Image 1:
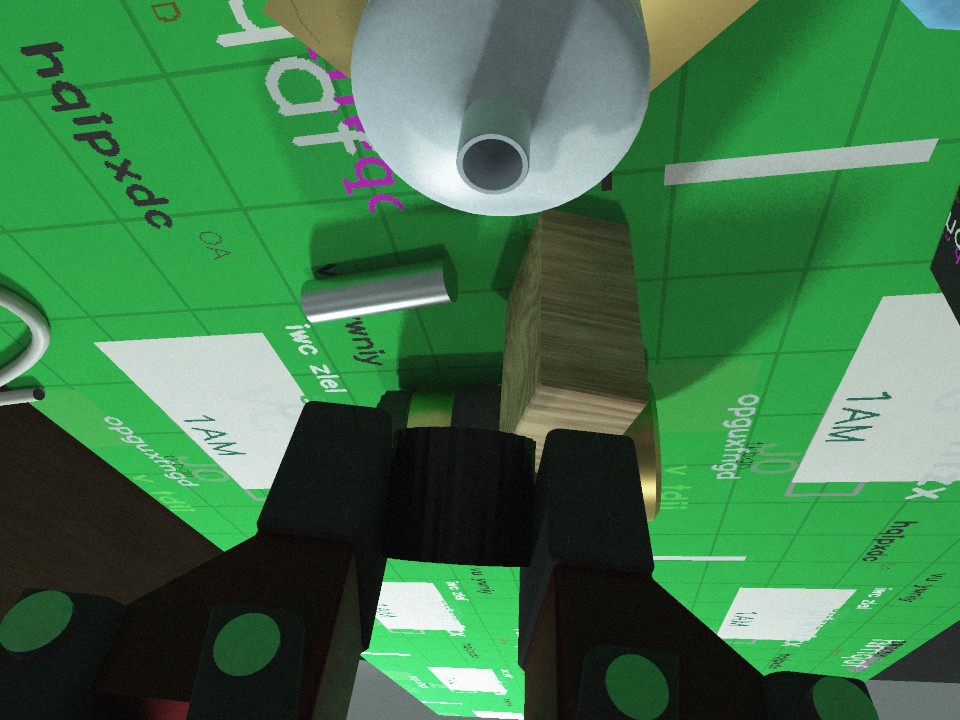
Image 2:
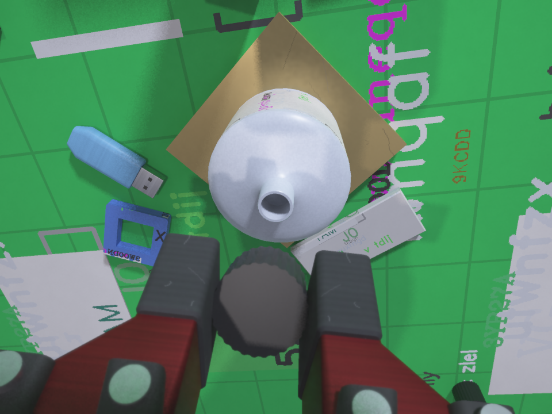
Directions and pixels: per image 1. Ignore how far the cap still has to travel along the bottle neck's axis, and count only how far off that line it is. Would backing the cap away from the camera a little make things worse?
Yes
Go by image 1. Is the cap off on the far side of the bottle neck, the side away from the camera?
Yes
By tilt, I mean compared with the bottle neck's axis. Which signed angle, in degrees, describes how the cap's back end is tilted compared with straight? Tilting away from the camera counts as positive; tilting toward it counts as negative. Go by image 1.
+21.8°
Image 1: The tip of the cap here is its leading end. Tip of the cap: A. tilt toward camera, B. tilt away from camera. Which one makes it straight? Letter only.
B
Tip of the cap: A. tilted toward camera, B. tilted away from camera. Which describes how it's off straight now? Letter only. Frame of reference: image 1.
A
